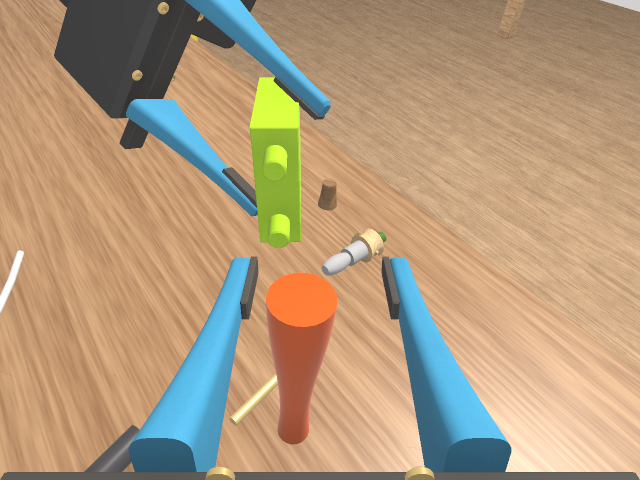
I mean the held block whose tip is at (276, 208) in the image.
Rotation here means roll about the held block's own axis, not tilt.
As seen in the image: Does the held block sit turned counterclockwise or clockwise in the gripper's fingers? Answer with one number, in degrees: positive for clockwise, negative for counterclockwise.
-31.6

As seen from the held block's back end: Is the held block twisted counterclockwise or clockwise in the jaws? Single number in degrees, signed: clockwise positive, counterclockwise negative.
31.6

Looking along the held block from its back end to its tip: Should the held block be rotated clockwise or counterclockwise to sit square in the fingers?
Counterclockwise

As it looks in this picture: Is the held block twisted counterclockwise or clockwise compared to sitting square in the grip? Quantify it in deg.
Counterclockwise, 31.6°
